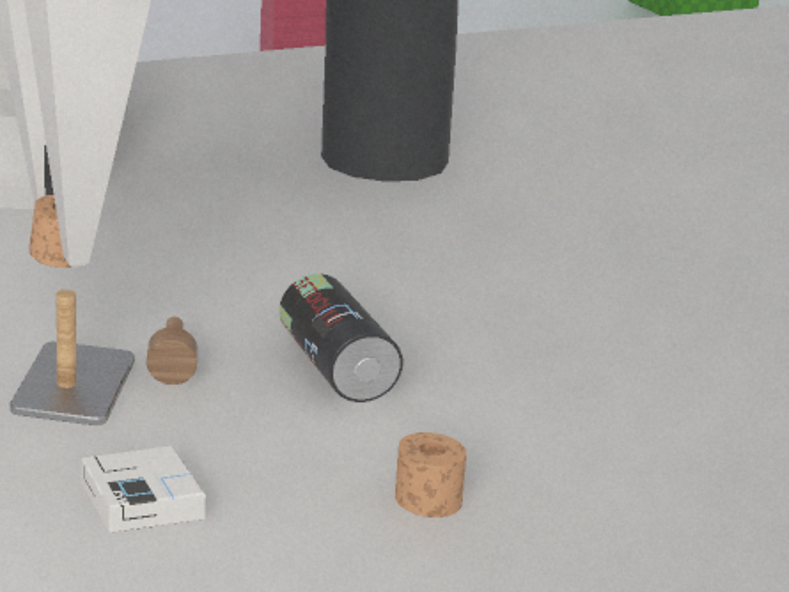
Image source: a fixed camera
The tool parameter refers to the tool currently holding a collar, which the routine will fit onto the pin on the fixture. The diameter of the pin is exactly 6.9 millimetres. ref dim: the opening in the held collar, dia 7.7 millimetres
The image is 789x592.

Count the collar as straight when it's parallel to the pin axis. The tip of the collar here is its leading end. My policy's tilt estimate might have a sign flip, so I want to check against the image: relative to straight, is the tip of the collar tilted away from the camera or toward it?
The tip is tilted away from the camera.
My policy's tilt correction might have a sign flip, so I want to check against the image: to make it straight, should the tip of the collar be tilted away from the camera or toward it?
The tip should be tilted toward the camera.
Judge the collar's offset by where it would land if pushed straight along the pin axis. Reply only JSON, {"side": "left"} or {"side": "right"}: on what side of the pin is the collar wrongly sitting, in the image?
{"side": "left"}
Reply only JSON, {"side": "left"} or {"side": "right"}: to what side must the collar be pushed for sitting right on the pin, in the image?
{"side": "right"}
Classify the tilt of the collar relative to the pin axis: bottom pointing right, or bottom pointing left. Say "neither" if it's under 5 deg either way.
left
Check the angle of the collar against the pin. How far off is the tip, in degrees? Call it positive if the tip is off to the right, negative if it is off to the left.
-7°
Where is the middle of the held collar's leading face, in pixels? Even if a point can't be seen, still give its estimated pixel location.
(57,254)
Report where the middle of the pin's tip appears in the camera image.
(65,293)
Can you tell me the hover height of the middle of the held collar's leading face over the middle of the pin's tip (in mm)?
13 mm
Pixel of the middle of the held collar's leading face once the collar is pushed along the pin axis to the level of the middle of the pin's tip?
(57,288)
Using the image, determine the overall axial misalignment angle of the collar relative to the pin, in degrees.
8 deg
